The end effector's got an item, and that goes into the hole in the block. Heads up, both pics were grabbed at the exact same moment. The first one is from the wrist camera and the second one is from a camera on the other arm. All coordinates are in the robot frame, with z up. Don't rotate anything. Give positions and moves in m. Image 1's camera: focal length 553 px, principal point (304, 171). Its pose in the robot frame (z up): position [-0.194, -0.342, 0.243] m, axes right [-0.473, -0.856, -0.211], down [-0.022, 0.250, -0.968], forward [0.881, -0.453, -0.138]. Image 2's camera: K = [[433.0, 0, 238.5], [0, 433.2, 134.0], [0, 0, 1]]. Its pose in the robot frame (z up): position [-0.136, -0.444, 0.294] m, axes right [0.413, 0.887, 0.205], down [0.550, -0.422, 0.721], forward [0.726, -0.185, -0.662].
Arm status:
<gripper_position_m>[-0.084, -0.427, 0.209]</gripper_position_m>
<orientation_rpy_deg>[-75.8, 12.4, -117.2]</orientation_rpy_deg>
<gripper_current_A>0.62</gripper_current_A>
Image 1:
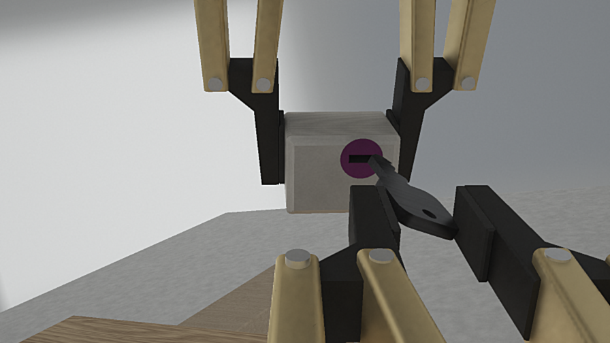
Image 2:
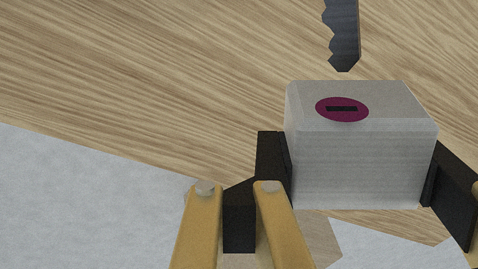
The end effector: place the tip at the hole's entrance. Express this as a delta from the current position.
[0.014, -0.004, -0.001]
